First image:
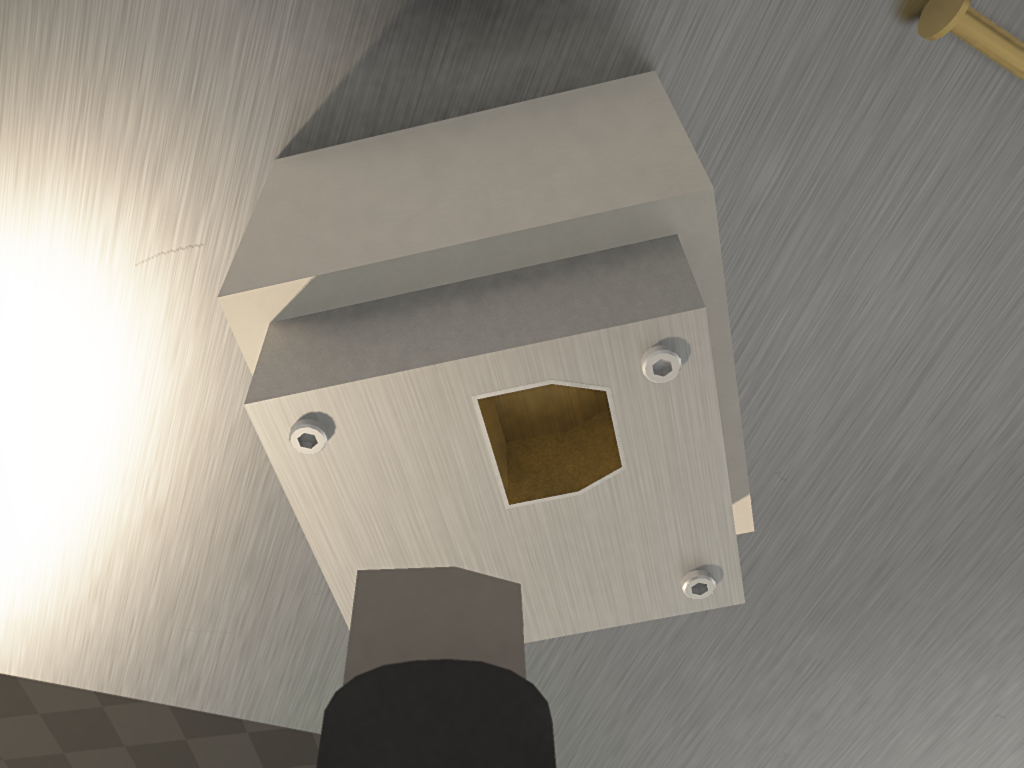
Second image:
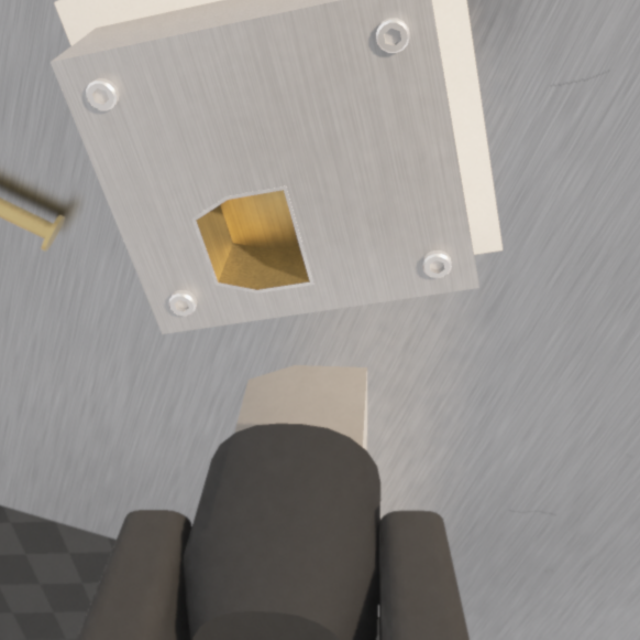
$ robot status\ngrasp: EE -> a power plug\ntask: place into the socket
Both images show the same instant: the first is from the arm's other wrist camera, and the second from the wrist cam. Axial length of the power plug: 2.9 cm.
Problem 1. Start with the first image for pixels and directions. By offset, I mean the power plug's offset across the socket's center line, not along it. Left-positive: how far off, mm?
11 mm
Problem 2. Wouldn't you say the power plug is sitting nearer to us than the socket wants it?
Yes
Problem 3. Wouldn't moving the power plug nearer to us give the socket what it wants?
No
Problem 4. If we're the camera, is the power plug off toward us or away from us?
toward us
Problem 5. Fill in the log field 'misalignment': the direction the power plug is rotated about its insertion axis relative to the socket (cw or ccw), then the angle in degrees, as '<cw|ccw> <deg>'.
cw 12
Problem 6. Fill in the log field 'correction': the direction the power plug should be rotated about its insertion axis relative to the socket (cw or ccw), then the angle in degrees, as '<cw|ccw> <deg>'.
ccw 12
